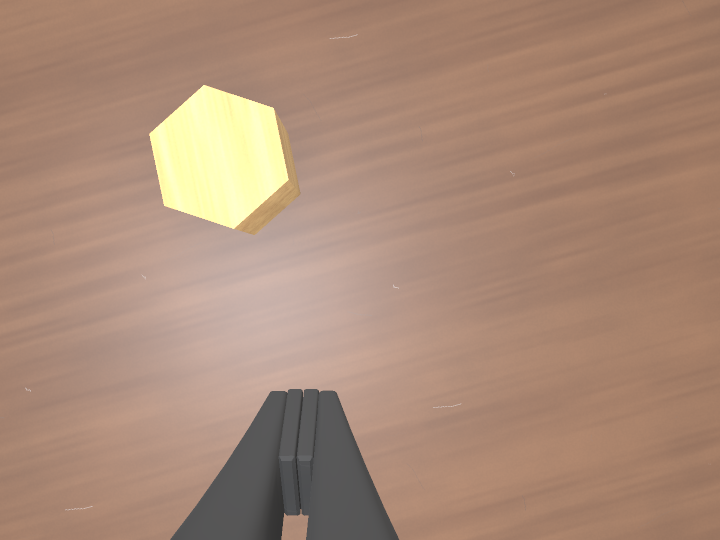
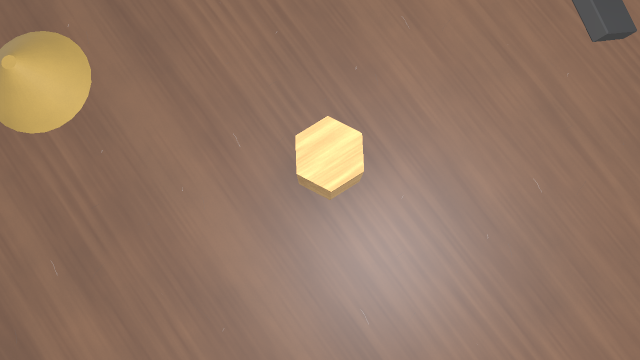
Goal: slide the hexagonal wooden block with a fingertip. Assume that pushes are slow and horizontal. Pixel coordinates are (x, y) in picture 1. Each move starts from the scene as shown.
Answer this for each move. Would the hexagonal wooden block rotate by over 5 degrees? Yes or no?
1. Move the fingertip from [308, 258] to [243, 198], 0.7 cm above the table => Yes
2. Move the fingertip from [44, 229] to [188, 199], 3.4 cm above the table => Yes
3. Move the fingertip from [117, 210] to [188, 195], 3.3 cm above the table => Yes
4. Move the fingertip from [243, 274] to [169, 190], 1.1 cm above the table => Yes
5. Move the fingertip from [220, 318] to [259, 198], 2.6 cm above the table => Yes
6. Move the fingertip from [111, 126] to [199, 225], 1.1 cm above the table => Yes
